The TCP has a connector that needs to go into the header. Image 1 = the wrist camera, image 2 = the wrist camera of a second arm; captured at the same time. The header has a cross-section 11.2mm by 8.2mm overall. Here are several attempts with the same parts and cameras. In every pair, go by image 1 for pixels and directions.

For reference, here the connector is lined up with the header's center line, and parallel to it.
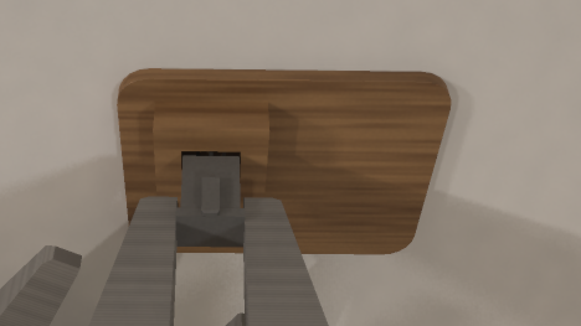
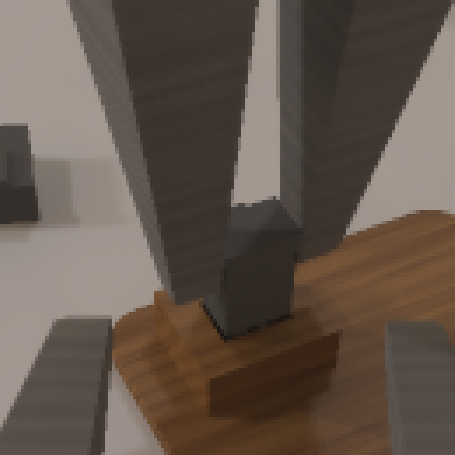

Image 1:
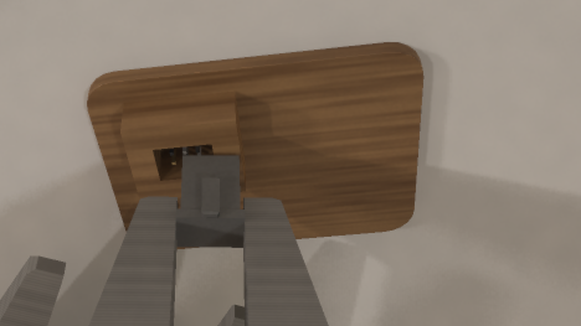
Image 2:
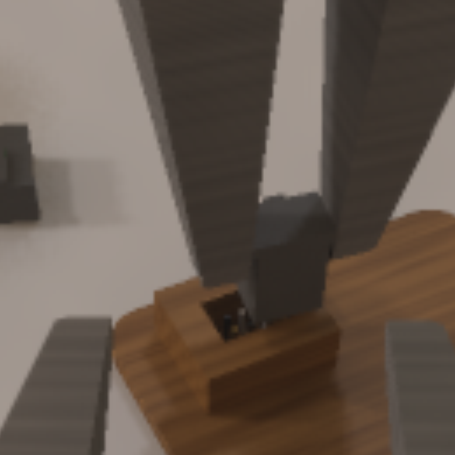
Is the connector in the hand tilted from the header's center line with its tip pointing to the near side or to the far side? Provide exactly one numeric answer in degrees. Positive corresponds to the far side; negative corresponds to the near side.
-1
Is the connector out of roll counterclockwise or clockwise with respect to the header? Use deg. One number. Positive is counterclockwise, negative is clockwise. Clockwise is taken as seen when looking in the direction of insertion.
-8
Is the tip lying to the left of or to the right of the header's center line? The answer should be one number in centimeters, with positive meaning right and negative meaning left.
+0.48
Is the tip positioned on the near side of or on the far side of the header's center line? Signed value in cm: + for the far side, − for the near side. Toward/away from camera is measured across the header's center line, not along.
+0.02
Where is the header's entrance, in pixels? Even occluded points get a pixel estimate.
(185, 162)
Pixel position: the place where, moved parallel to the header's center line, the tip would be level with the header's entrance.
(210, 164)
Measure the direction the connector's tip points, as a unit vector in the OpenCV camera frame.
[0.00, -0.76, 0.65]

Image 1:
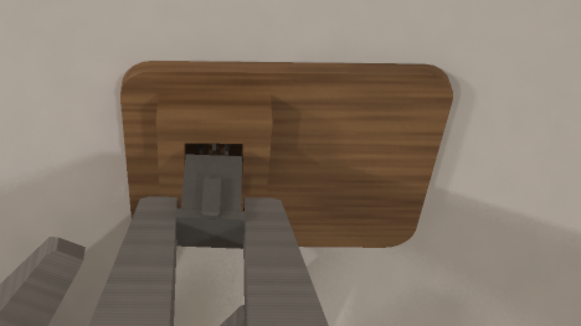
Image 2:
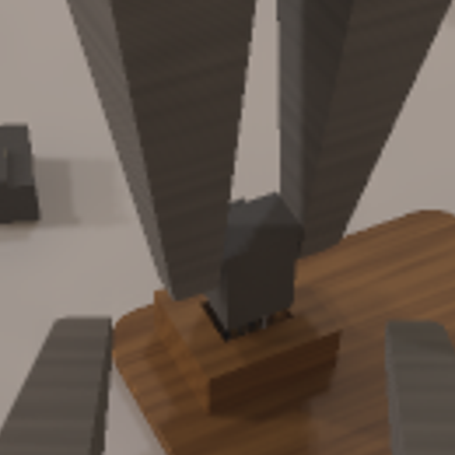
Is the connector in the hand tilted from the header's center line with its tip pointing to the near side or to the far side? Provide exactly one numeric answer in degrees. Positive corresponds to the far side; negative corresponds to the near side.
-3
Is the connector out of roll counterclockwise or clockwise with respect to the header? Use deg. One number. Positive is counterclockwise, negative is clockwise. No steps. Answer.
0
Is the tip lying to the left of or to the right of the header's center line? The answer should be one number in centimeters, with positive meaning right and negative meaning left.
0.00
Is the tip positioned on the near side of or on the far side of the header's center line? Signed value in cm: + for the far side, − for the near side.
+0.03
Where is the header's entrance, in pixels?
(213, 159)
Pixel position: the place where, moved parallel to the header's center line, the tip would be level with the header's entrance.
(213, 160)
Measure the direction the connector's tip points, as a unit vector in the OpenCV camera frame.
[0.04, -0.77, 0.64]

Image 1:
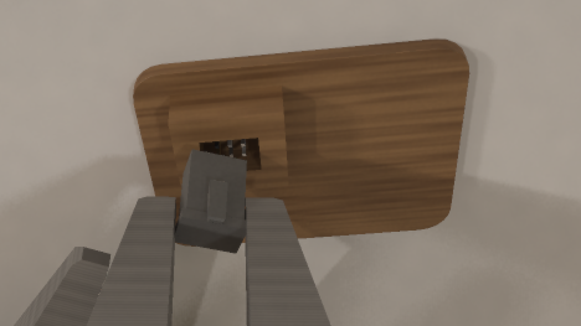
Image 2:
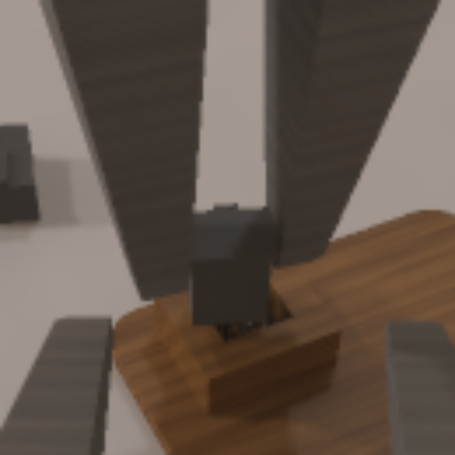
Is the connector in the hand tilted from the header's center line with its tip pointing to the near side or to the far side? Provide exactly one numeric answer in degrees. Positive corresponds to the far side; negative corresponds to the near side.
-7
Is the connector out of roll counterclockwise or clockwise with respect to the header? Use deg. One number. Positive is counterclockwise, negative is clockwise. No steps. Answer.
-21
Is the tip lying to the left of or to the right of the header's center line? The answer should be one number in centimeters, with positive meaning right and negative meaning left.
-0.31
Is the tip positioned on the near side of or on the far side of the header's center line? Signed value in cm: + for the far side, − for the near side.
0.00
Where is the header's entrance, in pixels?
(230, 156)
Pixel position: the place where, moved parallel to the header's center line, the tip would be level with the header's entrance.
(214, 156)
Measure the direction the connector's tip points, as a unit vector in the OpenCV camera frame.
[0.05, -0.82, 0.57]

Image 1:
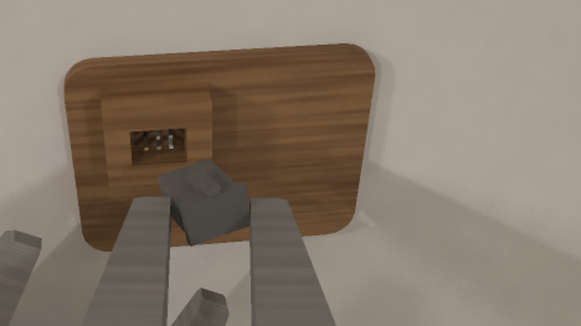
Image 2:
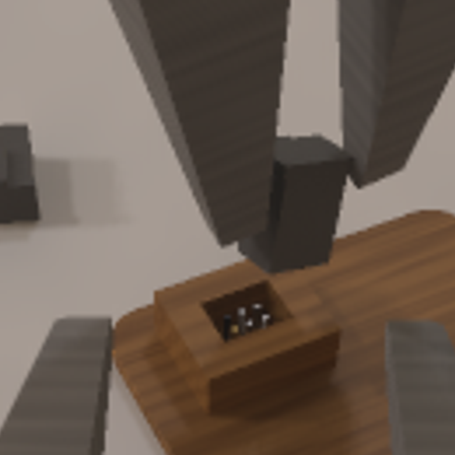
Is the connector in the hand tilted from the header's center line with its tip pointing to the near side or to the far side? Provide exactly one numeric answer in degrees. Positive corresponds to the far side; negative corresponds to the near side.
+13
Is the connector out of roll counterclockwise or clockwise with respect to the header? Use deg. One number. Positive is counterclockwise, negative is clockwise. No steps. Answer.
+6
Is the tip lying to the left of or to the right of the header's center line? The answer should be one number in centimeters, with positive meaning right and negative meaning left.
+0.42
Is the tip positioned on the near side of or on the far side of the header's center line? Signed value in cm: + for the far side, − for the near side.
+0.21
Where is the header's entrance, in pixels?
(159, 147)
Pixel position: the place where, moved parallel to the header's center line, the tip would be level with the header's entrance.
(181, 152)
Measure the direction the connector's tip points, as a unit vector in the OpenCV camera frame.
[-0.38, -0.41, 0.83]

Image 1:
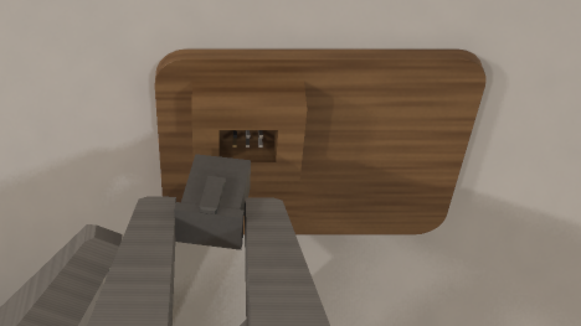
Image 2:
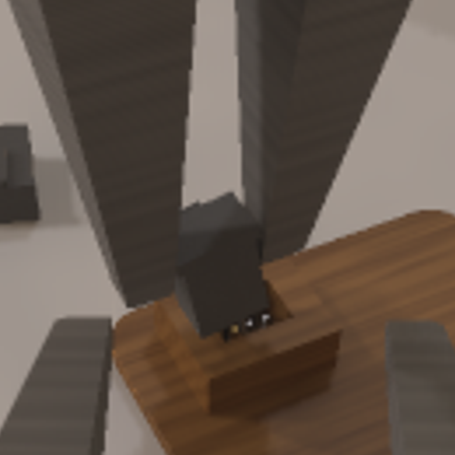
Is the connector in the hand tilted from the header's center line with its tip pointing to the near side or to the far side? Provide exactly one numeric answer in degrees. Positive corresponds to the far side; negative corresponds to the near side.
+3
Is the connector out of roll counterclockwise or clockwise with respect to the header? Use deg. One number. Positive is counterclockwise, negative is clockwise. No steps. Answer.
0
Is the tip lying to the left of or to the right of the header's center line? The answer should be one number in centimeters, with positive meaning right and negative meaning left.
-0.48
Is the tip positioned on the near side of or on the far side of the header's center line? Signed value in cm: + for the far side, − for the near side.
+0.18
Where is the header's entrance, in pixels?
(248, 146)
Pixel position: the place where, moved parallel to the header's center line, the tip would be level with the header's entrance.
(223, 154)
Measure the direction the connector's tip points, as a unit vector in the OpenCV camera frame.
[0.17, -0.70, 0.69]
